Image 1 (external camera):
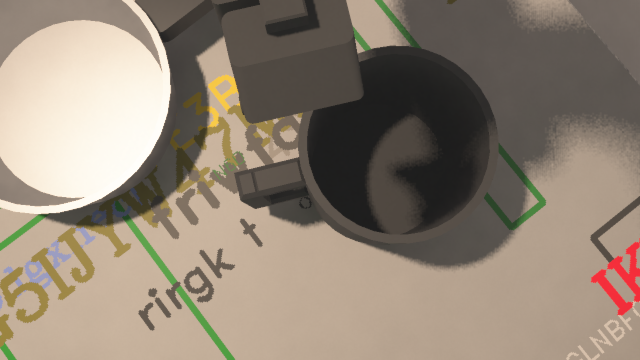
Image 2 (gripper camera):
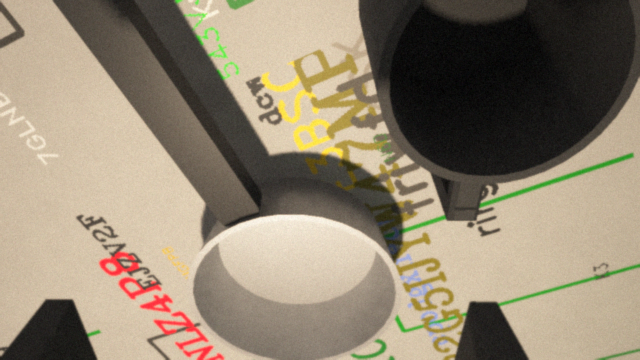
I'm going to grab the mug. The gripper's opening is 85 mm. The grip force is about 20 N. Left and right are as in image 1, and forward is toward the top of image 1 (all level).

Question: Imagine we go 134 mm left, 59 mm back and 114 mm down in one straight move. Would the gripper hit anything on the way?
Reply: No
